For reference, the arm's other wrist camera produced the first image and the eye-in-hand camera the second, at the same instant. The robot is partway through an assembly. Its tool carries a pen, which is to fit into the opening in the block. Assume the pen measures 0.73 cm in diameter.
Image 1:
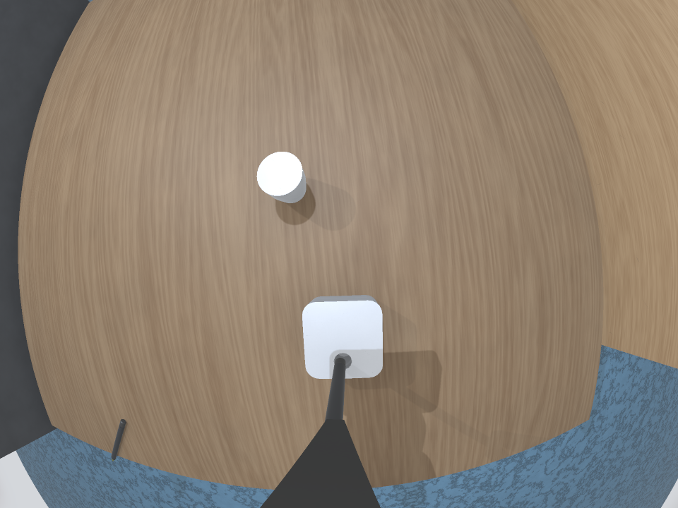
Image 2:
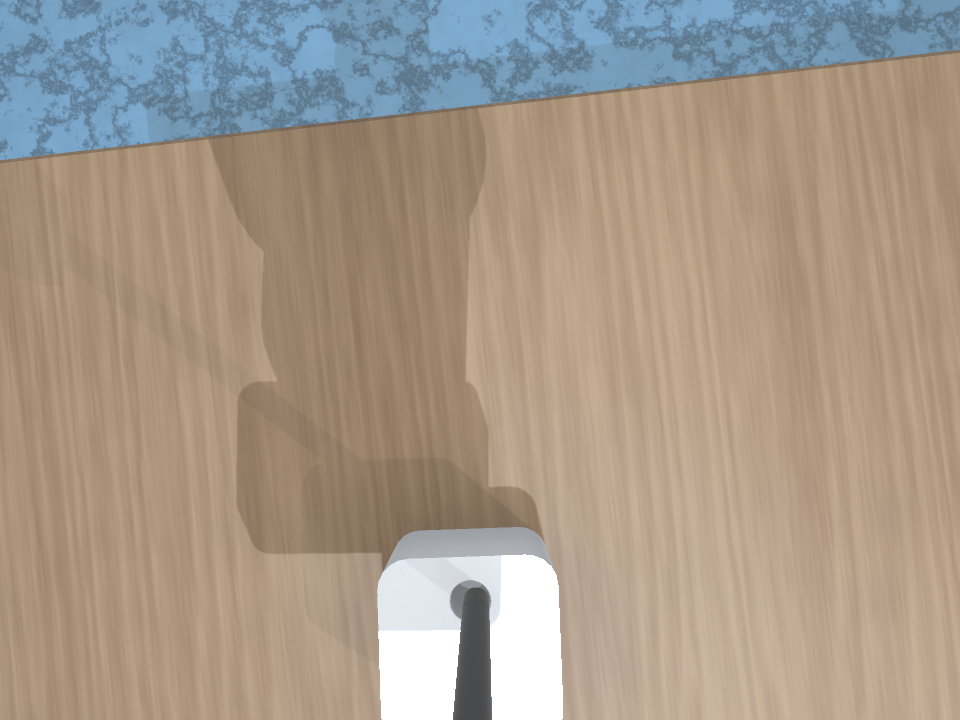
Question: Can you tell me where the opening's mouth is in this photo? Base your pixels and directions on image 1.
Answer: x=342, y=361
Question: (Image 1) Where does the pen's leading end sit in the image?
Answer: x=340, y=362
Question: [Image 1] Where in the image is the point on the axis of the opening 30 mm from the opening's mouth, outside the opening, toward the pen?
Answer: x=341, y=379
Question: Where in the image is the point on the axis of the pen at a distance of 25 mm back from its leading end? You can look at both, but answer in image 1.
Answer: x=338, y=376
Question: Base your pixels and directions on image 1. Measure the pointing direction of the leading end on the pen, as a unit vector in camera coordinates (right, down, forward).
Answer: [0.03, 0.02, 1.00]
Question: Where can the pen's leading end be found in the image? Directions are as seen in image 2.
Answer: x=476, y=599
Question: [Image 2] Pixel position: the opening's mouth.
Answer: x=470, y=601
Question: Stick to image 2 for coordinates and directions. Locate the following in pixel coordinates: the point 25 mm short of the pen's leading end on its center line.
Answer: x=475, y=637
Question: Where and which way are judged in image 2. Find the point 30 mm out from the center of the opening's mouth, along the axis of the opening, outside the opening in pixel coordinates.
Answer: x=467, y=649
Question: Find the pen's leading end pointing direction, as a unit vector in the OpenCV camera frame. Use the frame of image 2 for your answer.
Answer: [0.01, 0.02, 1.00]
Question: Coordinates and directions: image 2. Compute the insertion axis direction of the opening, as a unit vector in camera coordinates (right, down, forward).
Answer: [0.01, 0.02, 1.00]
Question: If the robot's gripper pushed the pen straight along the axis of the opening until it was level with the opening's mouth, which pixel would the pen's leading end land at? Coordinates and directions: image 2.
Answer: x=476, y=598
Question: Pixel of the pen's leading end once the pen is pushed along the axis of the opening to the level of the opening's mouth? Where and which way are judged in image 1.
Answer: x=340, y=362
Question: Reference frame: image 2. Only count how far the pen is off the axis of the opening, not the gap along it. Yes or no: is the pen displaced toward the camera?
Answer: Yes
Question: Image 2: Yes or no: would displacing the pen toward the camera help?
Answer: No
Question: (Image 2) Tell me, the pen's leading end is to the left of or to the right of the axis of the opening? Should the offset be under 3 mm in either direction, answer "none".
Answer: none
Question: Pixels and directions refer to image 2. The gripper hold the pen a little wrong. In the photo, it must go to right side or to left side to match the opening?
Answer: Left side
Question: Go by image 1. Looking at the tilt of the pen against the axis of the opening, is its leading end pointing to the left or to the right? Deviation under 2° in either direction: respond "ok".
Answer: ok
